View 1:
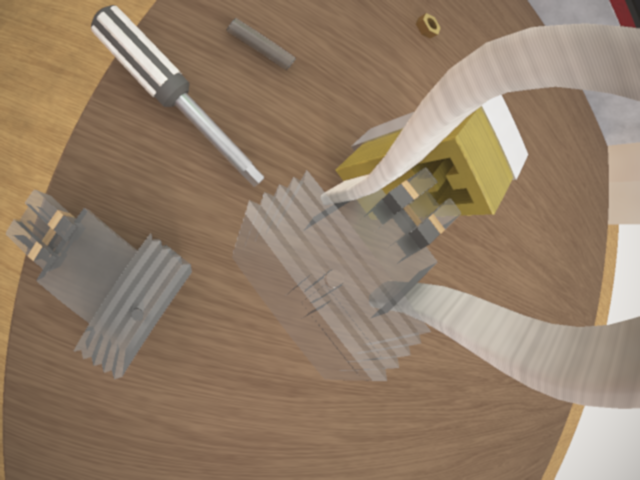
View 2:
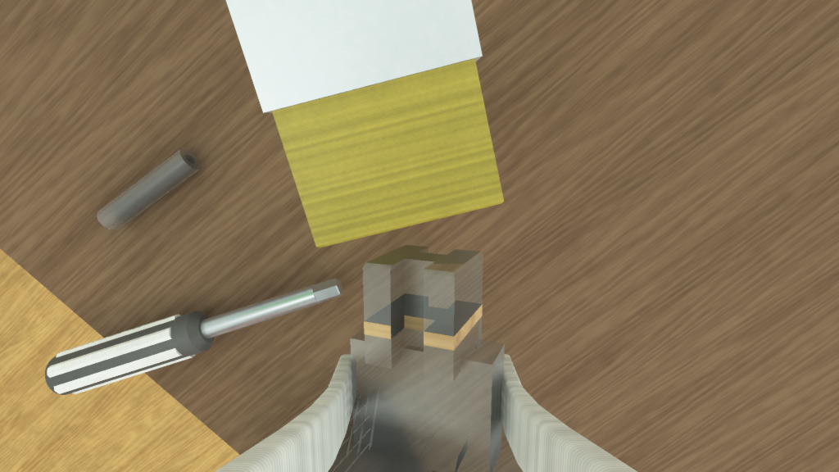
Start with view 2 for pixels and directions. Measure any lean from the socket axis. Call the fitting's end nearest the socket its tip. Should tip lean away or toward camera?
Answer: toward

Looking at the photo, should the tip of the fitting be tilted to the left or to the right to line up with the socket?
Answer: To the left.
